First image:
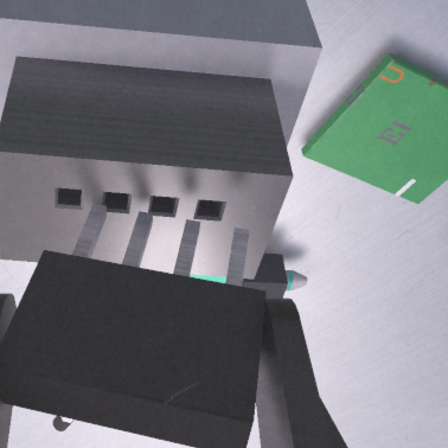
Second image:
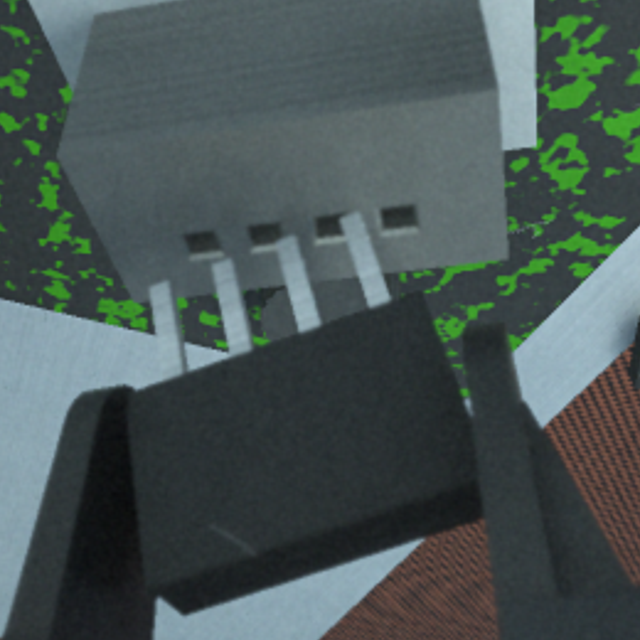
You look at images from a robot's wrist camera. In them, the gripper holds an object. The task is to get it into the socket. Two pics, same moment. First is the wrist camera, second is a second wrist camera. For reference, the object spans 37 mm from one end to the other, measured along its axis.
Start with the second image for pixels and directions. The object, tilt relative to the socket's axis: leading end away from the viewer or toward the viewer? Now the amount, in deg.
0°
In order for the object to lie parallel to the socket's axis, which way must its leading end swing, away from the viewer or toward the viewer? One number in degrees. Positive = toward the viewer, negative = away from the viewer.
0
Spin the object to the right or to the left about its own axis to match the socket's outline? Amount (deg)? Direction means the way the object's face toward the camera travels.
right, 5°
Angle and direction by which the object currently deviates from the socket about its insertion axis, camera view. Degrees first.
5° counterclockwise
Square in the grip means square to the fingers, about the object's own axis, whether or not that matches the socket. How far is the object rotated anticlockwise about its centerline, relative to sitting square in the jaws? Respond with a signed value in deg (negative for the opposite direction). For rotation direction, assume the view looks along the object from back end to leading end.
-1
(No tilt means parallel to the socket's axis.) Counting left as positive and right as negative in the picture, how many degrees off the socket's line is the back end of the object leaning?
-13°
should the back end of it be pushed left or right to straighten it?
left
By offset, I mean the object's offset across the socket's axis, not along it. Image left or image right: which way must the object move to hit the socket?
Image right
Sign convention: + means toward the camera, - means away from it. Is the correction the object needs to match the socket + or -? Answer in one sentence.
The correction is +.
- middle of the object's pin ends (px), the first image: (169, 221)
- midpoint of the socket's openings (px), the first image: (139, 204)
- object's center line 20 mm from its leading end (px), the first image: (144, 312)
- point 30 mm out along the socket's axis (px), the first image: (139, 360)
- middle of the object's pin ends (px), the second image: (255, 255)
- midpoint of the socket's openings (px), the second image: (297, 233)
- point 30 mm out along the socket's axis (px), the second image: (295, 459)
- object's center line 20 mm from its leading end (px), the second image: (291, 398)
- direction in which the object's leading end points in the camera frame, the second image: [-0.20, -0.72, 0.66]
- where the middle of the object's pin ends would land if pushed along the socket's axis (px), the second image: (256, 236)
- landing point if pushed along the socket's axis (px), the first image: (168, 208)
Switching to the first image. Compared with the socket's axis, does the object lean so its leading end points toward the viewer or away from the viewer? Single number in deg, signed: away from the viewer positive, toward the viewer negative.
5
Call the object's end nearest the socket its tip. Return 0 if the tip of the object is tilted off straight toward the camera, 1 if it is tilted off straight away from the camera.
1
